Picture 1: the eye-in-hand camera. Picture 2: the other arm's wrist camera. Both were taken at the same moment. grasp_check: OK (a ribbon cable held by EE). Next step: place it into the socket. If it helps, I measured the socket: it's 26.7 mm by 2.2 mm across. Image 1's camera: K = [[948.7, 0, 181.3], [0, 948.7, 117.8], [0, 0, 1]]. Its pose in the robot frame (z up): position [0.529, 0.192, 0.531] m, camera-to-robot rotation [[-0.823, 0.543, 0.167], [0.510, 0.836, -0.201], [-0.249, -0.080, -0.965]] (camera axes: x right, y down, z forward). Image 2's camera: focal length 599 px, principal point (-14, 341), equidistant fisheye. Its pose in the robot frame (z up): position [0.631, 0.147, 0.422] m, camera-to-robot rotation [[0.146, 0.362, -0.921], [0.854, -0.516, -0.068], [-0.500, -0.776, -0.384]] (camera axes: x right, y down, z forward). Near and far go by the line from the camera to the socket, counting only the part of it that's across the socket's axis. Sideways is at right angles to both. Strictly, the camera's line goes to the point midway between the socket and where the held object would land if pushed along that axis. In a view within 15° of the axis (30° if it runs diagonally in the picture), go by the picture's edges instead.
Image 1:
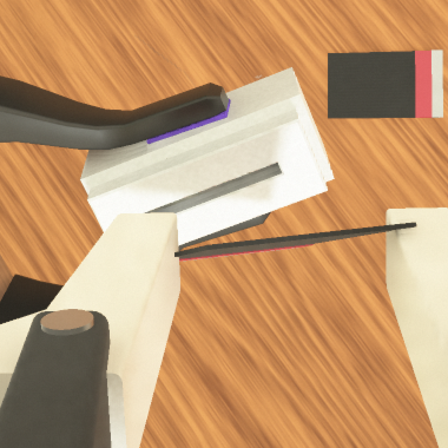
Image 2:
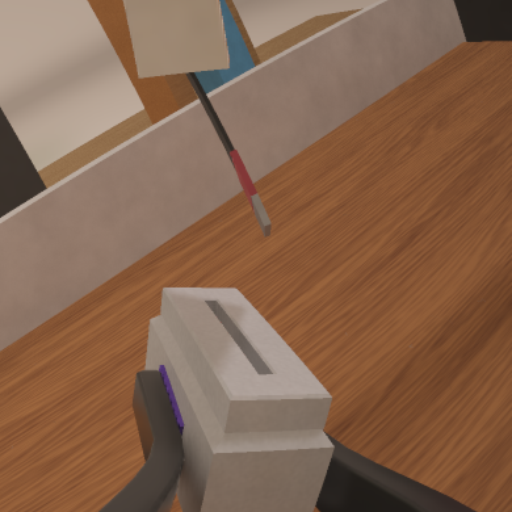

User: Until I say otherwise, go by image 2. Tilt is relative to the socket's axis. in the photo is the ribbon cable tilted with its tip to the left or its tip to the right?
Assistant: right

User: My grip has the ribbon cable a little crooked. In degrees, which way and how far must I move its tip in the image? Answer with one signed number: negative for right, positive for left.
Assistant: 31.1°

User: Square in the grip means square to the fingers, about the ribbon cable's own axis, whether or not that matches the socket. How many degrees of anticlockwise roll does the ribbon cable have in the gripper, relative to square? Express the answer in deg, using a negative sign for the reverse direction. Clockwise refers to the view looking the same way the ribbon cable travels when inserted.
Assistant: 6.3

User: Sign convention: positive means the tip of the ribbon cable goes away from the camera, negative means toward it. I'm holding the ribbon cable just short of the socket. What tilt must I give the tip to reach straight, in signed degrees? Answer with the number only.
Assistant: 17.0

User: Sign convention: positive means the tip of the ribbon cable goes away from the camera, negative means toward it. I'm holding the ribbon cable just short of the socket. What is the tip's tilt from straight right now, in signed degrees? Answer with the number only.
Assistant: -17.0

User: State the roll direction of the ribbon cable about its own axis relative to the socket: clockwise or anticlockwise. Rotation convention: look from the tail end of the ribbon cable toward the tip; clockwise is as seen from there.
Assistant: clockwise
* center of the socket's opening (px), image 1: (207, 196)
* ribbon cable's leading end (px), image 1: (213, 254)
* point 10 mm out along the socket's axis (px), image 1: (207, 223)
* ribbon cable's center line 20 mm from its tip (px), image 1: (253, 247)
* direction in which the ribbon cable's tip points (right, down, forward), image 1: [-0.23, 0.19, 0.95]
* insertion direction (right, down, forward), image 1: [0.02, -0.36, 0.93]
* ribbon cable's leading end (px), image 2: (267, 231)
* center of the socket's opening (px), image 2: (235, 331)
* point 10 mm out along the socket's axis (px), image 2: (244, 267)
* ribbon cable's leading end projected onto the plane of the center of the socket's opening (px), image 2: (253, 331)
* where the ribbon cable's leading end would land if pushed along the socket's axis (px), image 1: (212, 210)

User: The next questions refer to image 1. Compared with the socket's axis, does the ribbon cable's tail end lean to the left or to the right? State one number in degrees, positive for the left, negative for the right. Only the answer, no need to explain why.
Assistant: -15.3

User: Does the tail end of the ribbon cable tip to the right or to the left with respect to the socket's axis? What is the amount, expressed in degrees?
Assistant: 15.3° right

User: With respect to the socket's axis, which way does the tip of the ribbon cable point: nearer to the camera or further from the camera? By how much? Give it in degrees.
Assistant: 31.9° further

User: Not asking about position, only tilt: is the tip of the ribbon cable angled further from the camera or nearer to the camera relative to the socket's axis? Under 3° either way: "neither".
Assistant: further
